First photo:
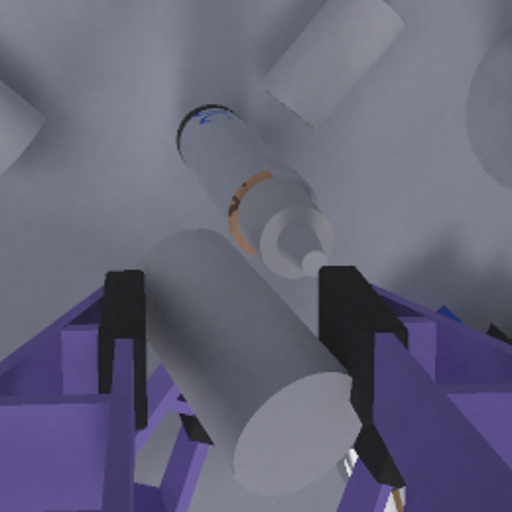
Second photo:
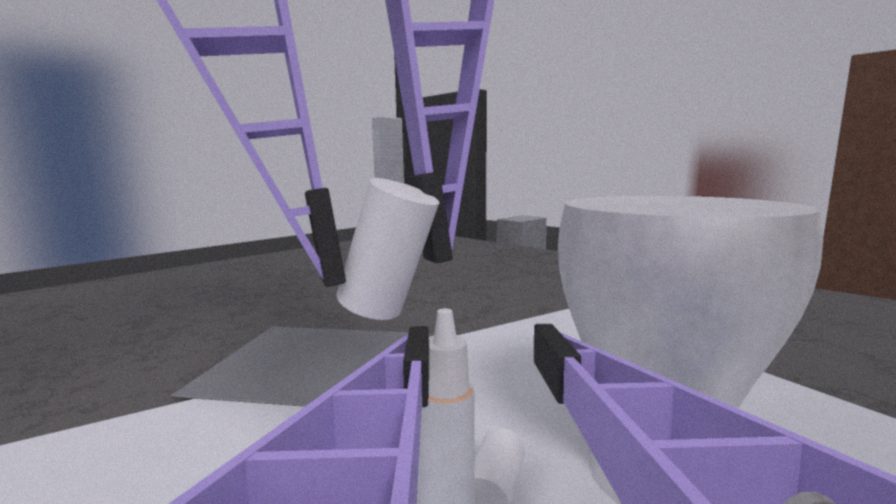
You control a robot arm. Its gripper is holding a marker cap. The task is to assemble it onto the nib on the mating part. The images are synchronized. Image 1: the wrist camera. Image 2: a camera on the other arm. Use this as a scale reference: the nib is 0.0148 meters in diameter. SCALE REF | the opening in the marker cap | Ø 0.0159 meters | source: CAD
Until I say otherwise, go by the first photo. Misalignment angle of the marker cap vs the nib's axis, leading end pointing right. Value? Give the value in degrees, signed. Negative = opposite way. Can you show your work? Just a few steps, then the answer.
Leading end at (182, 281)
30 mm back along its center line: (285, 413)
If it were straight, that would be at (223, 377)
The difference has a component of 67.4 px right
At about 7.96 px/mm, that's 67.4 / 7.96 = 8.5 mm
Its rear end leans asin(8.5 / 30) = 16° that way, so its leading end points left
Answer: -16
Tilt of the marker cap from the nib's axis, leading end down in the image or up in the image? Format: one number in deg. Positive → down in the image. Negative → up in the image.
-13
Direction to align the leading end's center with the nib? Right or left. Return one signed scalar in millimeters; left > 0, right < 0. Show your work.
Leading end at (182, 281), nib at (314, 263)
Gap along the axis ≈ 5.4 mm
Pushed straight on, it lands at (177, 268)
Its miss has a component of 137.7 px left
Scale that way ≈ 6.07 px/mm
Offset = 137.7 / 6.07 = 22.7 mm
Answer: -22.7
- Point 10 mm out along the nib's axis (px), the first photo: (335, 288)
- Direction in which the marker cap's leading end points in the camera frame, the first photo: [-0.41, -0.41, 0.81]
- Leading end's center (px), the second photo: (369, 302)
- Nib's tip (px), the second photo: (444, 311)
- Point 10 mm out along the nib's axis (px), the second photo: (444, 279)
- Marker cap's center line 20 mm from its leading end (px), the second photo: (389, 238)
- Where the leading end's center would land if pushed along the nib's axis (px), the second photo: (370, 320)
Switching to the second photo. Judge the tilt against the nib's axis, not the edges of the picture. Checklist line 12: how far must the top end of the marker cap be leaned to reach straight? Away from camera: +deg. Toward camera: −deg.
9°
